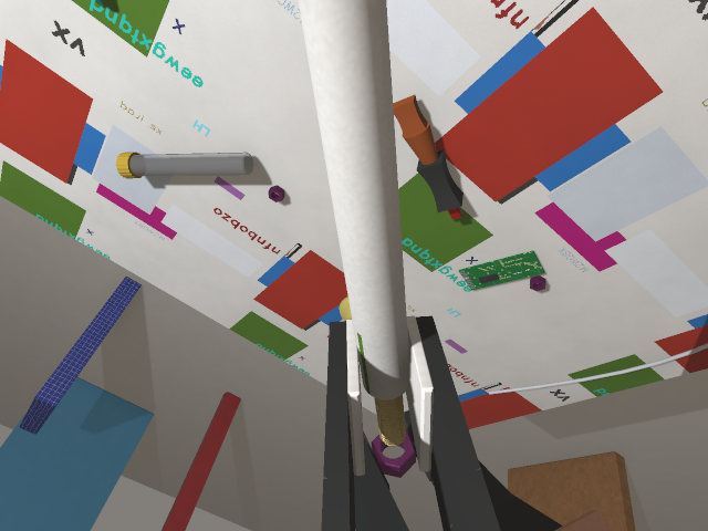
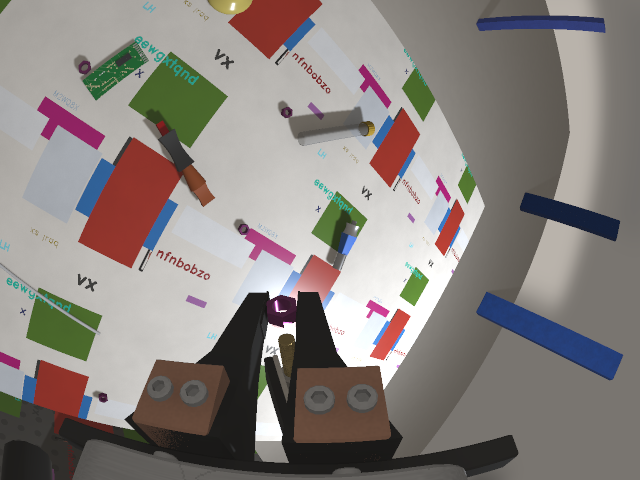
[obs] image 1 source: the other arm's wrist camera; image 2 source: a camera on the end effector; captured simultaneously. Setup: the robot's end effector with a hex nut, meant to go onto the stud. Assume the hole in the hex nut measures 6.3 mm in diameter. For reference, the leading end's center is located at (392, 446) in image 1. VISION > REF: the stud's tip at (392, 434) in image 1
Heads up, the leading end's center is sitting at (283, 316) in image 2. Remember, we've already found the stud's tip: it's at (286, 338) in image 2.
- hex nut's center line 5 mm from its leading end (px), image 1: (394, 456)
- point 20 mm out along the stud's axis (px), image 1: (397, 477)
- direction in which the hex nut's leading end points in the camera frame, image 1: [-0.11, -0.78, -0.62]
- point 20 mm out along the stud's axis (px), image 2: (280, 295)
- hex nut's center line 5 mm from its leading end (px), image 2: (281, 305)
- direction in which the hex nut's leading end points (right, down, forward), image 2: [0.01, 0.85, 0.53]
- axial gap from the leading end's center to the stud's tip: 8.7 mm
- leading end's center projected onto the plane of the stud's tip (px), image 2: (285, 334)
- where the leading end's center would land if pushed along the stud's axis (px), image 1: (390, 426)
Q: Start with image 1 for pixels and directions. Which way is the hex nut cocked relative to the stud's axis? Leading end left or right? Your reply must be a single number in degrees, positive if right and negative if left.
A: 0
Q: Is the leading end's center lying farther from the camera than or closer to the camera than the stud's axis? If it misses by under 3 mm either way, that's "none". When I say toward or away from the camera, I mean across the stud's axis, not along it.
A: none
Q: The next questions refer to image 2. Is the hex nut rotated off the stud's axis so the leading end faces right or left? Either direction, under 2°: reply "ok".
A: ok
